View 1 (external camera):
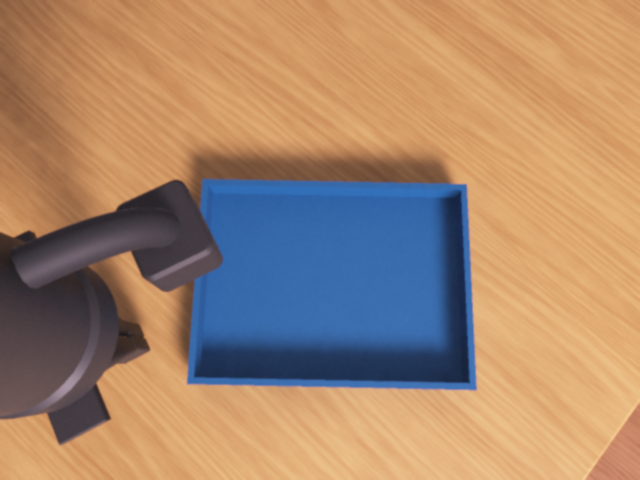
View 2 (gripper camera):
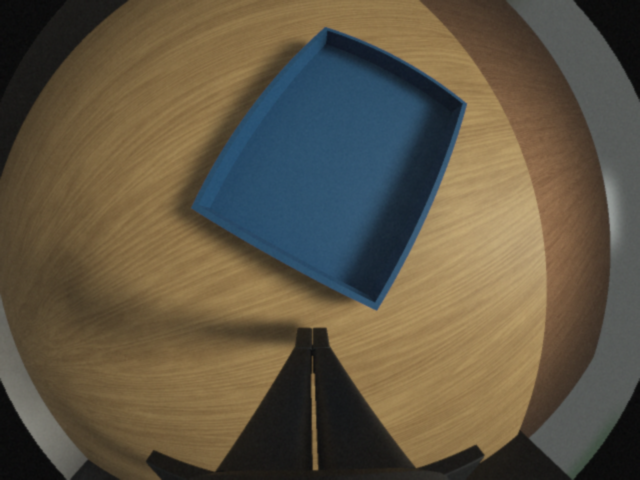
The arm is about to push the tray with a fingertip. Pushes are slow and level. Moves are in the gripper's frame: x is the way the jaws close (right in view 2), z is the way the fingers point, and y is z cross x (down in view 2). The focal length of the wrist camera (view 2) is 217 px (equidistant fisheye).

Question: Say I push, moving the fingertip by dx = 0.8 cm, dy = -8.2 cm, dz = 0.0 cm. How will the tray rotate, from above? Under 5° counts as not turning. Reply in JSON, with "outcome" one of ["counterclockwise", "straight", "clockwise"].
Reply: {"outcome": "straight"}
